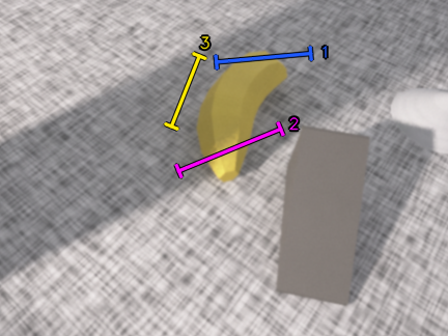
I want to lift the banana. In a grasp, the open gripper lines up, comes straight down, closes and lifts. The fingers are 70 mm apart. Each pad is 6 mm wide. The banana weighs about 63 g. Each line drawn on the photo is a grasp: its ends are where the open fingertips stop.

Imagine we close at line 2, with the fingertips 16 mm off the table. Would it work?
No
